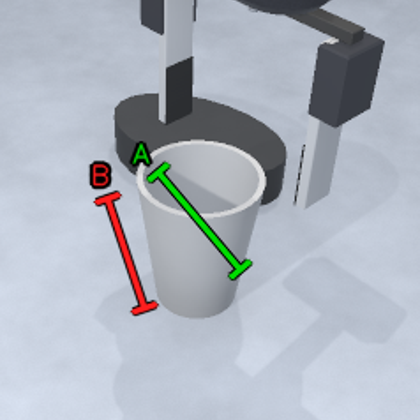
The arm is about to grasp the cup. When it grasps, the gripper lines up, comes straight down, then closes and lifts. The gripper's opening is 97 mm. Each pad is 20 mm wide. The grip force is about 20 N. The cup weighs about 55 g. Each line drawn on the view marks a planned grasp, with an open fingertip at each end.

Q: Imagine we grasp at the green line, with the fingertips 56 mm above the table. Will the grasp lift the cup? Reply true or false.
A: true
